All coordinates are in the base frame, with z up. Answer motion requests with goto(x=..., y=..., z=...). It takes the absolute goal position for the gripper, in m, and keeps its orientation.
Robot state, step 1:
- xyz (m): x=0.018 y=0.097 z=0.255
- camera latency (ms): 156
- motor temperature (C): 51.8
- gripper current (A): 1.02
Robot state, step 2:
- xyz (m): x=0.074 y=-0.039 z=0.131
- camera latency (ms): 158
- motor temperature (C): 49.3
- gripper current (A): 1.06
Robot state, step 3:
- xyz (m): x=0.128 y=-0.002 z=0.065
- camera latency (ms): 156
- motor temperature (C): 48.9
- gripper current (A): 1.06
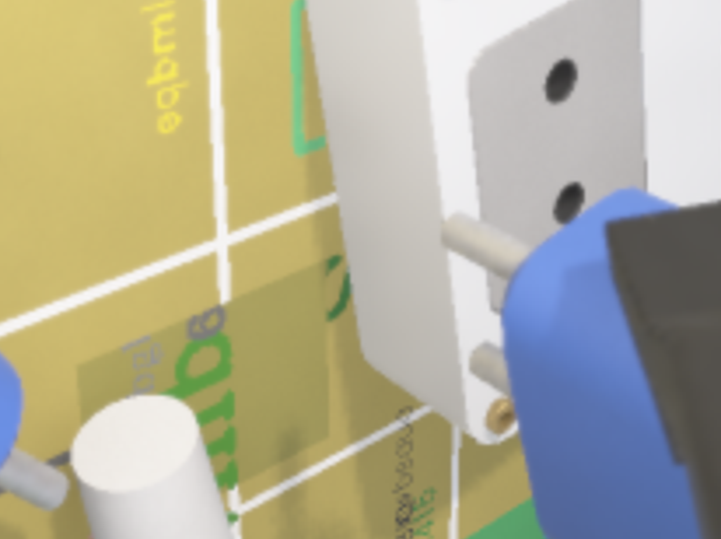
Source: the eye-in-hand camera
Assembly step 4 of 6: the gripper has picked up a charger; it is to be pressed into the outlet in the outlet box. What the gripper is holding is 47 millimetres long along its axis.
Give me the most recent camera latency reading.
156 ms
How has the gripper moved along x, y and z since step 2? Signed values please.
x=0.054 y=0.037 z=-0.066
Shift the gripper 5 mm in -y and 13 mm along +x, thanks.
goto(x=0.141, y=-0.007, z=0.065)
